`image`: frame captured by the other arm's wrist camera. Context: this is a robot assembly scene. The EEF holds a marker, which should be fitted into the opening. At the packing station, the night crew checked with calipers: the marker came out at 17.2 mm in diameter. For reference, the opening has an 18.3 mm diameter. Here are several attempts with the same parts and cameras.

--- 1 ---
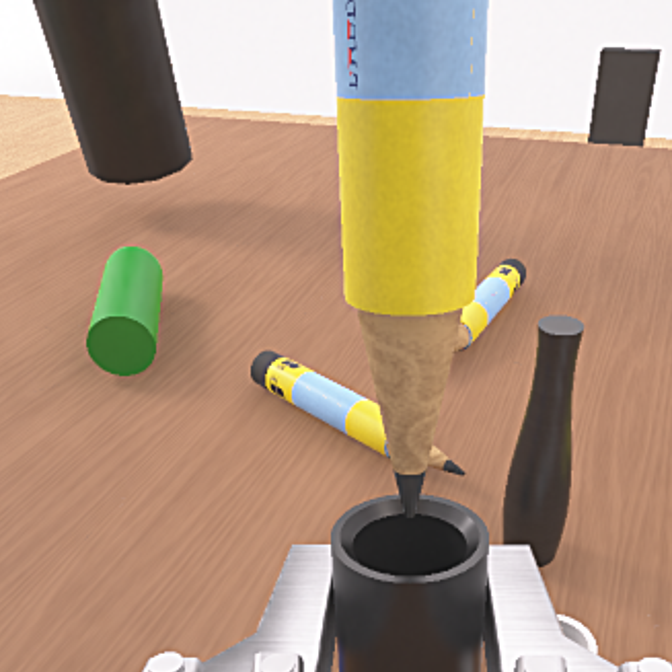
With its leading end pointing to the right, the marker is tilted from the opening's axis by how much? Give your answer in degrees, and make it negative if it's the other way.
0
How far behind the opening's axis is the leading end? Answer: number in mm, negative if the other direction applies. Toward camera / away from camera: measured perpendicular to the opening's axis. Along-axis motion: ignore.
0.0
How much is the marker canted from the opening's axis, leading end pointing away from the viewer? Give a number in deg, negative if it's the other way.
0
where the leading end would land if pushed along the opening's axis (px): [409, 534]
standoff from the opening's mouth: 3.6 mm

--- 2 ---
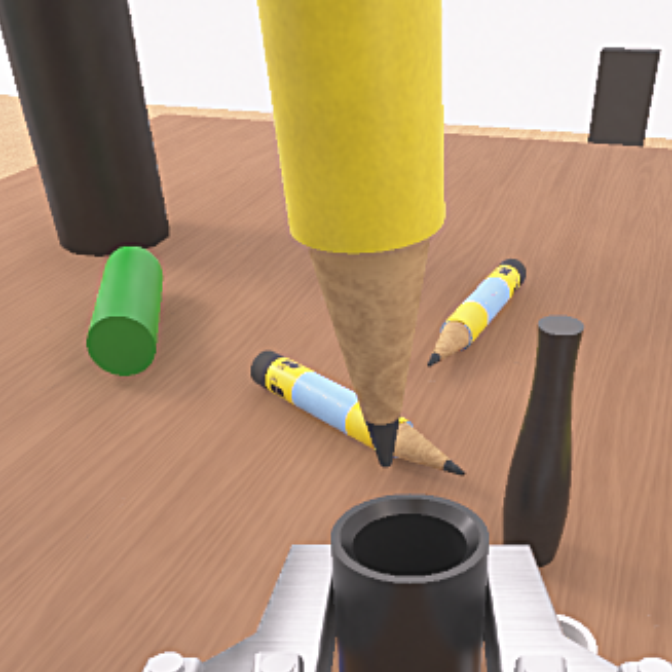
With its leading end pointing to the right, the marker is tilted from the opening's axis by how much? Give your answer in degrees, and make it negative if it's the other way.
3
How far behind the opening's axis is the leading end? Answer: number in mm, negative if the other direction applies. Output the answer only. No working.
-5.4
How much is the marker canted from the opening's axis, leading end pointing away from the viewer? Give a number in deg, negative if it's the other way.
10
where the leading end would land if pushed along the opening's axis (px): [387, 554]
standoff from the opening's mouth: 15.7 mm

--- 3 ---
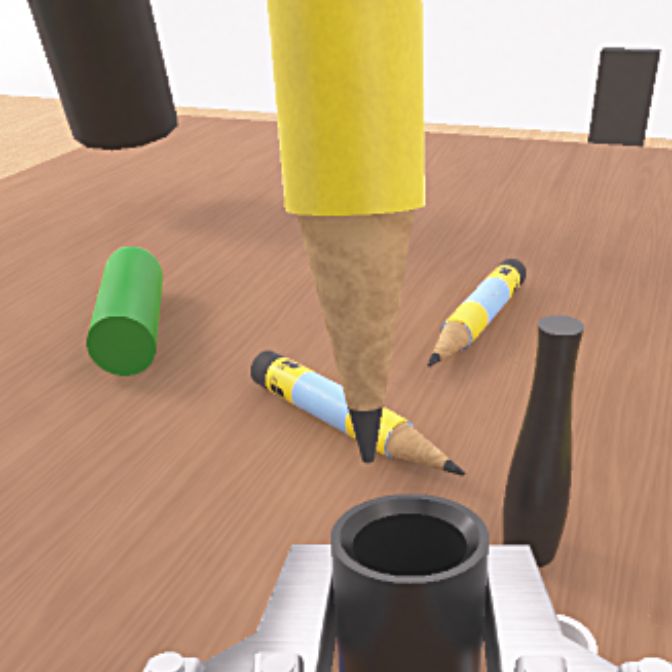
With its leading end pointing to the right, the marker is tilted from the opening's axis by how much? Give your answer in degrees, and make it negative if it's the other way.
1
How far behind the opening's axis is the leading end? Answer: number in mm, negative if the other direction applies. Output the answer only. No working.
-3.2
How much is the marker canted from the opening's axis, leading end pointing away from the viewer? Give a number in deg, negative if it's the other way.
-4
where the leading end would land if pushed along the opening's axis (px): [370, 546]
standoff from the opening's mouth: 15.0 mm

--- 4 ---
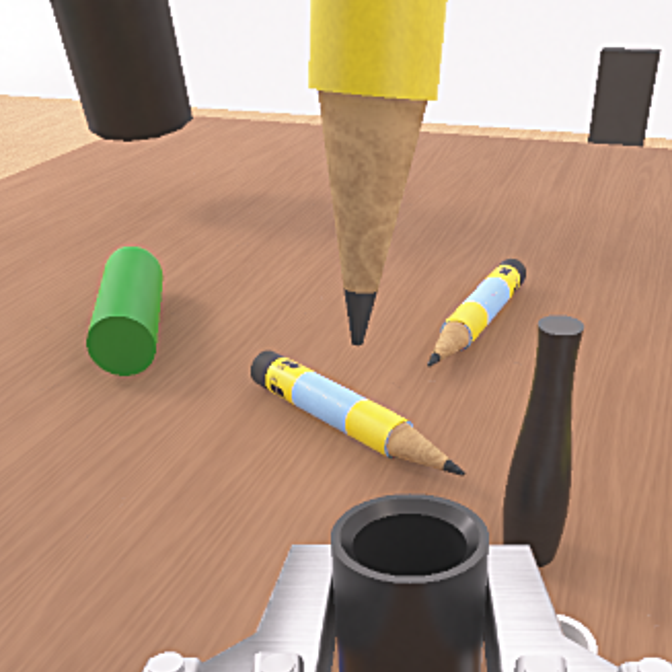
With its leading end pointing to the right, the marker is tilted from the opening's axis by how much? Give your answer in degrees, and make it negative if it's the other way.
-5
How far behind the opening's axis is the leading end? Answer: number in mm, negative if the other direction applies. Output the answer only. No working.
13.6
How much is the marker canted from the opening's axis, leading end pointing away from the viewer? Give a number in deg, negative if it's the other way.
-2
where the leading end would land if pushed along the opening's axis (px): [362, 491]
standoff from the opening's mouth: 26.6 mm

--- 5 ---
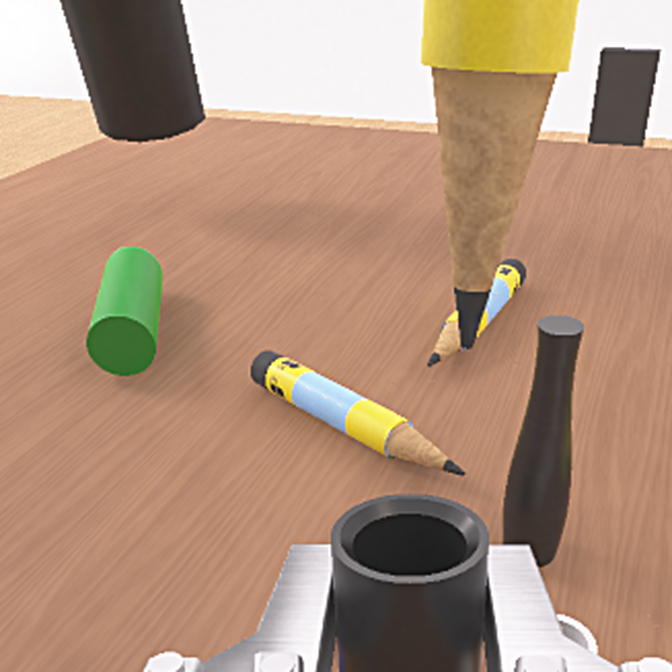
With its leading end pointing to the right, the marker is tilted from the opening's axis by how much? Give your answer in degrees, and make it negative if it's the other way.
-3
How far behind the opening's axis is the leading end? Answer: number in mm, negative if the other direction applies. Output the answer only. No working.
3.6
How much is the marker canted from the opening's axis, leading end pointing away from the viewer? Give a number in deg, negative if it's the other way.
1
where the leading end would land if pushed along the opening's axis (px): [459, 523]
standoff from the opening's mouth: 29.7 mm

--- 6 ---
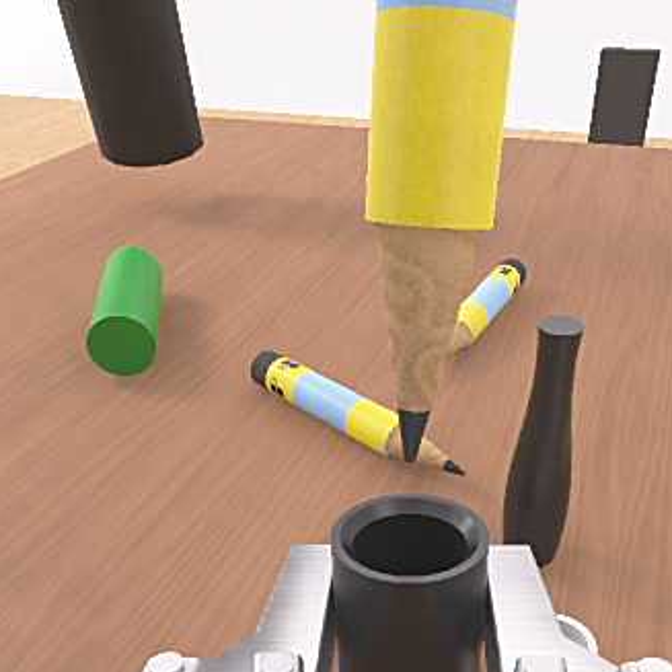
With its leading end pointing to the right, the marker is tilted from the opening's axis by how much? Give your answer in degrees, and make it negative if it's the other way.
-4
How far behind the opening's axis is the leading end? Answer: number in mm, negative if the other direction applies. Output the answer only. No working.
2.8
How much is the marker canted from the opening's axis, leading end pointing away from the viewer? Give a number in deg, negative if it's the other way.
-8
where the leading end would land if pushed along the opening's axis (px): [409, 524]
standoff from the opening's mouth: 11.7 mm

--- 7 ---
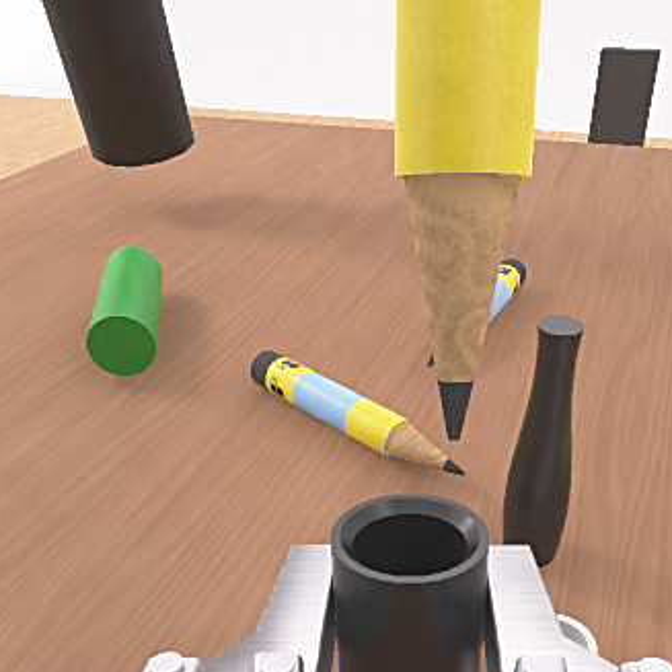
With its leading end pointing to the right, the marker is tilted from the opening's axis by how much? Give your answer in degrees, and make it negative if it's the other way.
0
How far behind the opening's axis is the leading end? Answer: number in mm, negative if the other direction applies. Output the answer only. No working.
-2.6
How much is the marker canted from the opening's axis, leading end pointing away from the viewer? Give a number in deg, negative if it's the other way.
-11
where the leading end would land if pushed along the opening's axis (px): [450, 544]
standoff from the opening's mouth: 18.2 mm

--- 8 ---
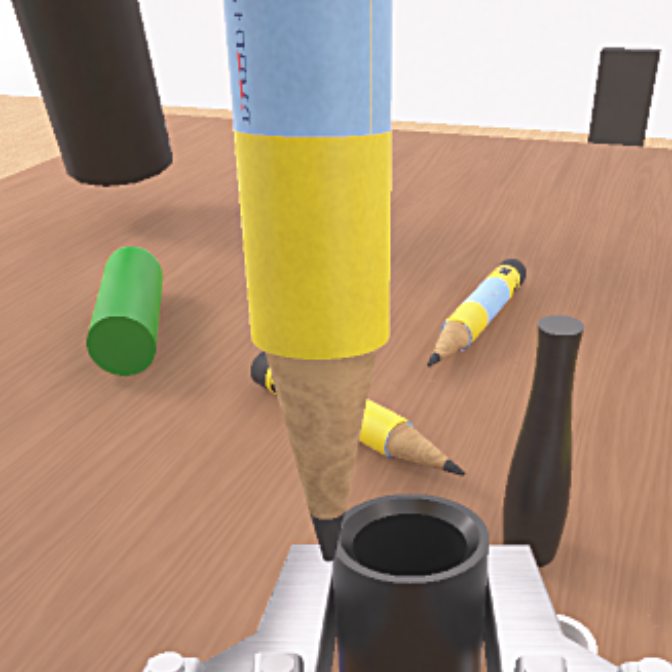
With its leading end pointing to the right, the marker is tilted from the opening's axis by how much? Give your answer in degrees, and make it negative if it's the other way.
-1
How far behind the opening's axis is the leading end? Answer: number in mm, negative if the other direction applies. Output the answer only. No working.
-6.9
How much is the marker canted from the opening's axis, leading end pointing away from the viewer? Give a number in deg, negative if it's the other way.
0
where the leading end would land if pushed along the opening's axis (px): [329, 563]
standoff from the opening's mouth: 0.8 mm
